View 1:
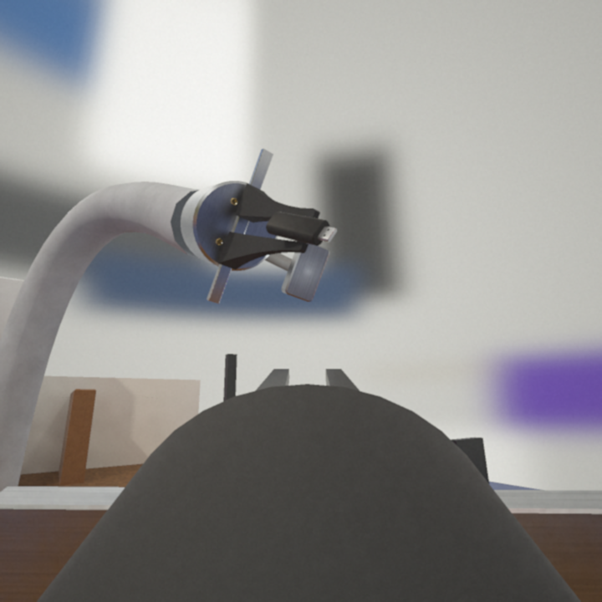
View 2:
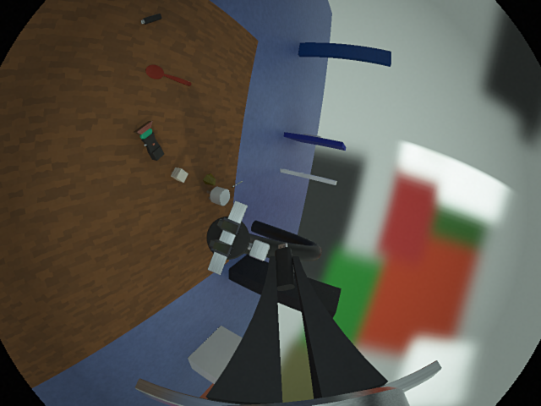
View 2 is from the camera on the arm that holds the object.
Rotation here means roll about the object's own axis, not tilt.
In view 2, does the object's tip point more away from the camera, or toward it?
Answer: Away
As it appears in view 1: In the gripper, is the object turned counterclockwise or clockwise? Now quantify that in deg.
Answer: Clockwise, 20°
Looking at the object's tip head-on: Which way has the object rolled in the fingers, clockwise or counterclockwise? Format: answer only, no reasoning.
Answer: Clockwise
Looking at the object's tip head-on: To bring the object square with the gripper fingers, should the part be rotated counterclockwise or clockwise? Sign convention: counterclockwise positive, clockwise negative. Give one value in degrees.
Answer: 20
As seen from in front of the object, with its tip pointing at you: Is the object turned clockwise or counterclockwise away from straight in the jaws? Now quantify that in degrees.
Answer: Clockwise, 20°
